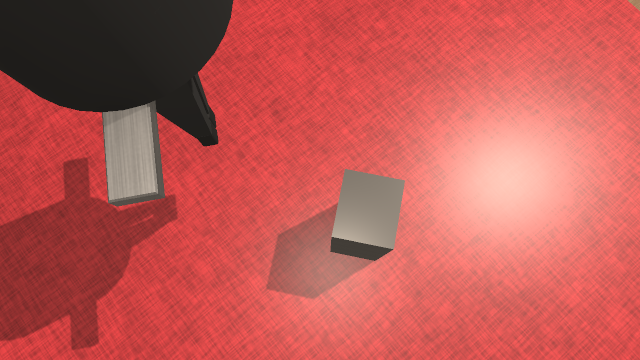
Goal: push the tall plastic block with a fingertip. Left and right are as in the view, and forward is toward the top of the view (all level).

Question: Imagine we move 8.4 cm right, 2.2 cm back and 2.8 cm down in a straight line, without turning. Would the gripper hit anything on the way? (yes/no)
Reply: yes
